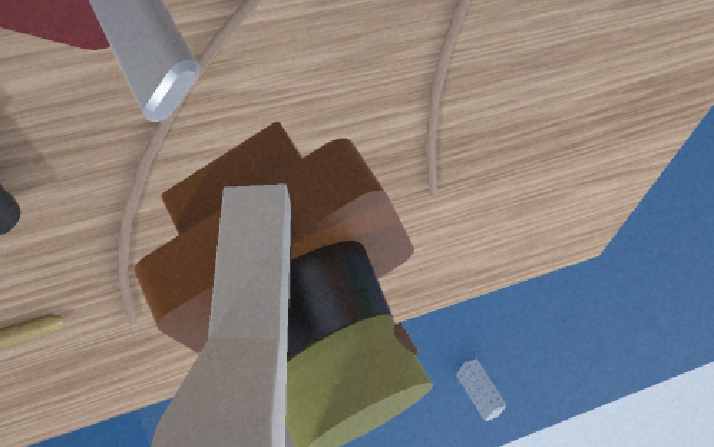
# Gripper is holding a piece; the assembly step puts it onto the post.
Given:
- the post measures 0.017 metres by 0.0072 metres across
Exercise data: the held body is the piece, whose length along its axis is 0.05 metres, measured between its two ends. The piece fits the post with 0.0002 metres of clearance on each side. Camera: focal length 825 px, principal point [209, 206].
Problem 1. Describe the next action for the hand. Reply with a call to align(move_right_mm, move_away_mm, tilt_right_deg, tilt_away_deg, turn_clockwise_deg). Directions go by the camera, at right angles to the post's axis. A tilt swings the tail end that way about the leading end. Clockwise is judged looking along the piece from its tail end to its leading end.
align(-3.1, 4.8, -1, -3, -30)
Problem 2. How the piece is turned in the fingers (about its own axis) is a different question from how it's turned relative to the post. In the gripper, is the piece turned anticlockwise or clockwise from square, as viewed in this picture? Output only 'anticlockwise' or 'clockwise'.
anticlockwise
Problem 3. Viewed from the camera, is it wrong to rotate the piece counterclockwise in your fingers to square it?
Yes
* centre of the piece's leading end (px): [232, 174]
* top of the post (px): [173, 96]
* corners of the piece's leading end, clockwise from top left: [158, 194], [277, 118], [302, 156], [191, 225]
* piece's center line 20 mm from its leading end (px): [280, 262]
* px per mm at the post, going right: 4.9
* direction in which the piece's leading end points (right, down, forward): [-0.39, -0.76, 0.52]
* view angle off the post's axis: 48 degrees
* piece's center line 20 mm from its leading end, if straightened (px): [278, 260]
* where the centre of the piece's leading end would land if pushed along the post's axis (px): [179, 75]
